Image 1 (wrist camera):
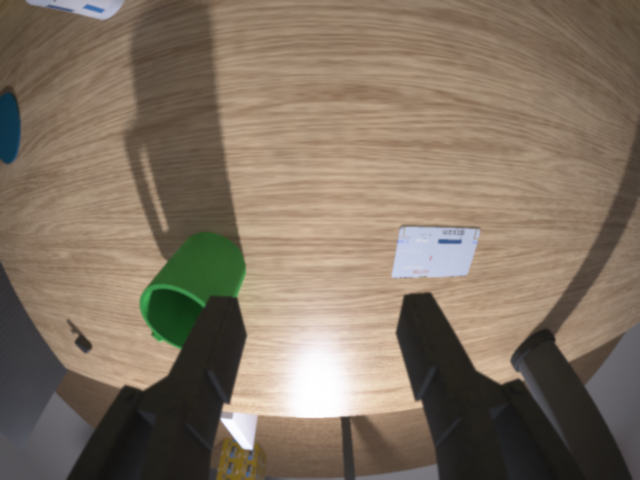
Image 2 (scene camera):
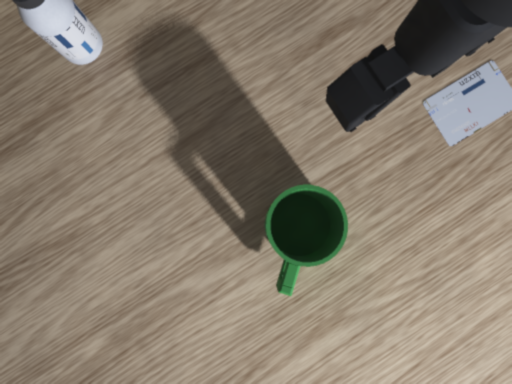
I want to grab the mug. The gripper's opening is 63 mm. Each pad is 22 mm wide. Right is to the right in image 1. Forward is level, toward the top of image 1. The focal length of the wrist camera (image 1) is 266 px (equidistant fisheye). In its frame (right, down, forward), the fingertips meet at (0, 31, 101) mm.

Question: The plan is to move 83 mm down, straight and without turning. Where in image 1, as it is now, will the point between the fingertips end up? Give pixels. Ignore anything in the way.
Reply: (319, 229)

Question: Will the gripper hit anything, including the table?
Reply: No

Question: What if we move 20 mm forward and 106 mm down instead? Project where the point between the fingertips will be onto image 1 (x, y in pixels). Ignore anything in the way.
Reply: (319, 189)

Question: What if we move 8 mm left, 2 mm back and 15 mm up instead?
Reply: (298, 350)

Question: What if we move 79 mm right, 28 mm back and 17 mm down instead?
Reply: (461, 324)

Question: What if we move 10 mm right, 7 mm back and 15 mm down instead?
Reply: (343, 305)
